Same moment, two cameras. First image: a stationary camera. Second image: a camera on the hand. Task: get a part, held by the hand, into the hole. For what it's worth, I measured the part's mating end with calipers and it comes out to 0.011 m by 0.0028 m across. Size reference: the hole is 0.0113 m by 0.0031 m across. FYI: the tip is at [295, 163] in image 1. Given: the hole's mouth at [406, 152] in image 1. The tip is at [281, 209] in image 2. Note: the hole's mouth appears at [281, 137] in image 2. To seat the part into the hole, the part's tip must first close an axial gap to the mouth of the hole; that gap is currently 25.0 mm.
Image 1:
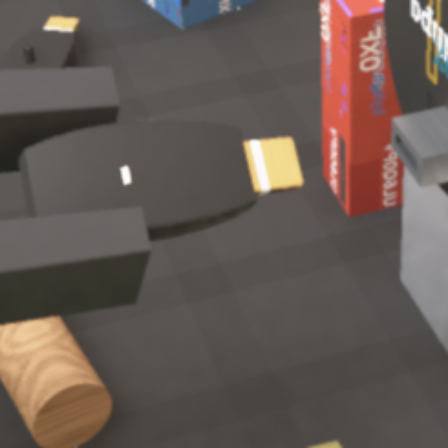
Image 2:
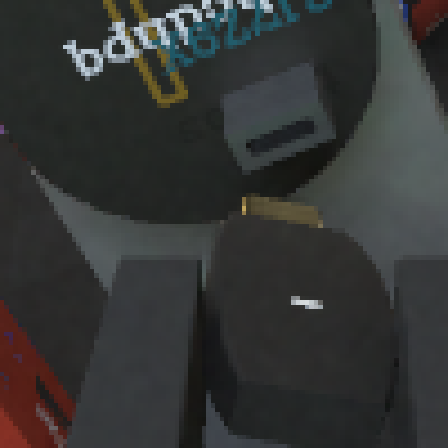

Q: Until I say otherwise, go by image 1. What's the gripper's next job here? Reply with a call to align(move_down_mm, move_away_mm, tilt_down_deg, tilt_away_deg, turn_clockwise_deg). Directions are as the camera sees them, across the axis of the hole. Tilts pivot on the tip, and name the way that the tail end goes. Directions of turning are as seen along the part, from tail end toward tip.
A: align(3.2, 2.0, 6, 8, -37)

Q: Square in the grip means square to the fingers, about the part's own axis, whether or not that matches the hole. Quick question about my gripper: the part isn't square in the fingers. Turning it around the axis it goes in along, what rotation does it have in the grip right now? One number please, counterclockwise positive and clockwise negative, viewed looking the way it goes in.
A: -13.4°

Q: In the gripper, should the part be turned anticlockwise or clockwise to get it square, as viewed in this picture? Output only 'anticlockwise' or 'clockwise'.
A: anticlockwise

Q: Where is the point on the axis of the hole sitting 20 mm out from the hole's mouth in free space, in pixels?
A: [318, 173]

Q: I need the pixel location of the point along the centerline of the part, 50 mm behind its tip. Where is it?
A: [58, 191]

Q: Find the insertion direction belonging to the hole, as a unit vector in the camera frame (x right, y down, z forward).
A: [0.94, -0.21, 0.28]

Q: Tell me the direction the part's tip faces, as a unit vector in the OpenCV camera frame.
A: [0.91, -0.10, 0.41]

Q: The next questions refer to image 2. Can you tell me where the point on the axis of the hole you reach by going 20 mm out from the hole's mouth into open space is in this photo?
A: [291, 208]

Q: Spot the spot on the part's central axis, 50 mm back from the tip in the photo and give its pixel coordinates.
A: [303, 392]

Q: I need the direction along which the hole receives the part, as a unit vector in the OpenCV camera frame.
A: [-0.10, -0.55, 0.83]

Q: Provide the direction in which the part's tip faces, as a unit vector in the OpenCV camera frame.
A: [-0.08, -0.39, 0.92]

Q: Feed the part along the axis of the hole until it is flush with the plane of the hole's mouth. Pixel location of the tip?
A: [269, 119]

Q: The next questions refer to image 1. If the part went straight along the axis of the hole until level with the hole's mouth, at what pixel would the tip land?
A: [406, 137]

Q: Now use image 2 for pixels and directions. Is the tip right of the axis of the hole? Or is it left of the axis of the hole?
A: Left
